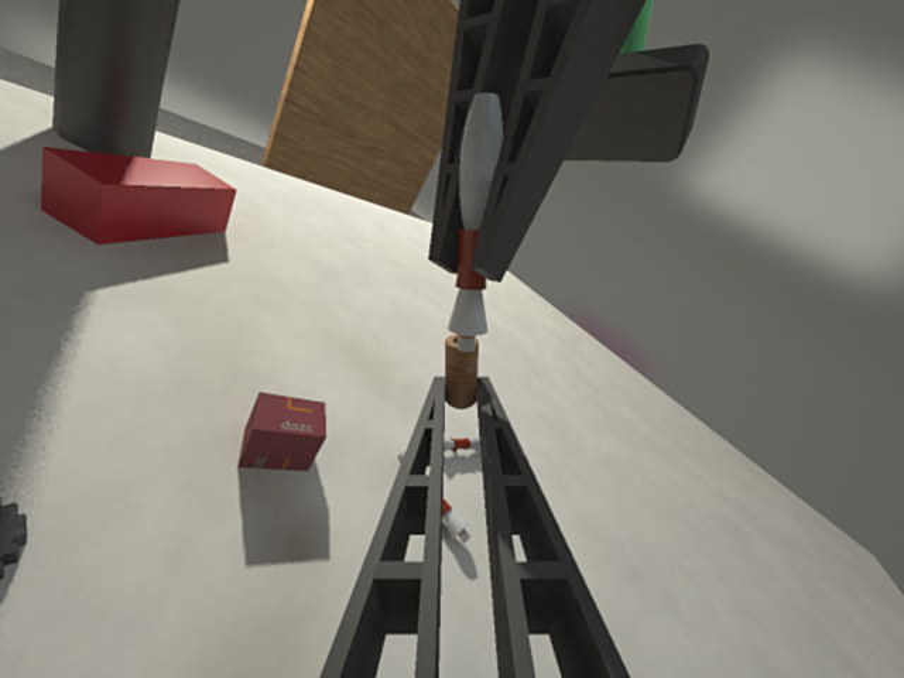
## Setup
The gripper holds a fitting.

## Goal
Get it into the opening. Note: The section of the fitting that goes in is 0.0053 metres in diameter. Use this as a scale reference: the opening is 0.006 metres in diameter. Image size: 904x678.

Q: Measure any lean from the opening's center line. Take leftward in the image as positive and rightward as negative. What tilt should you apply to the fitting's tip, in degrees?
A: -3°

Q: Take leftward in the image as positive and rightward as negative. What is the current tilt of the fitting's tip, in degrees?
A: 3°

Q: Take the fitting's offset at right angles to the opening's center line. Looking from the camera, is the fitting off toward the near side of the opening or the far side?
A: Near side

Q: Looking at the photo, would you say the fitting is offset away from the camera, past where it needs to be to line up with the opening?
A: No

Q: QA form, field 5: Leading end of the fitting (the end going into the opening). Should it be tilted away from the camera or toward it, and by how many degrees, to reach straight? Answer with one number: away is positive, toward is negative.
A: 5°

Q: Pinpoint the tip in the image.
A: (465, 348)

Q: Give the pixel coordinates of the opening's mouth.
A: (461, 340)

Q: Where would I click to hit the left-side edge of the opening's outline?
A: (452, 340)

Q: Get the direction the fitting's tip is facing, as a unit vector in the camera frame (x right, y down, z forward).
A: [-0.06, 0.94, 0.34]

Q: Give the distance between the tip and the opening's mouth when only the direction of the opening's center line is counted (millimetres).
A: 1.0 mm

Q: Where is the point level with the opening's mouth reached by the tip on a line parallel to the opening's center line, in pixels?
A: (465, 351)
